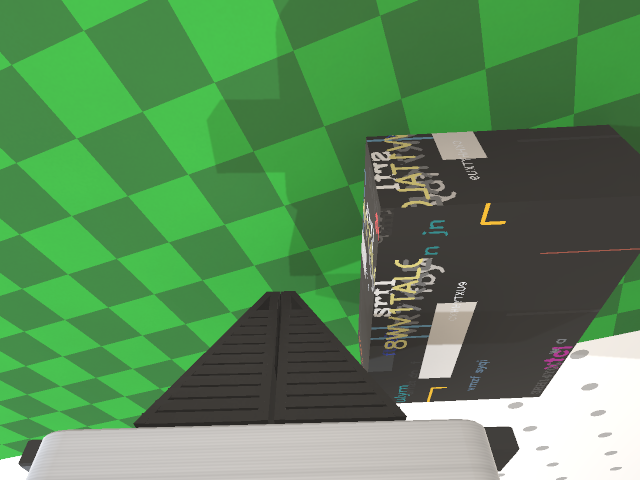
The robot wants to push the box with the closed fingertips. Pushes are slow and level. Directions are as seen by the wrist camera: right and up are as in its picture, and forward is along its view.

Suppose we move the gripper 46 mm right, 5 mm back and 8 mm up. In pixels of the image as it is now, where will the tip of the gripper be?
[423, 281]

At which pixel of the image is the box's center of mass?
[466, 288]

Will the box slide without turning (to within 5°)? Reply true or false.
true
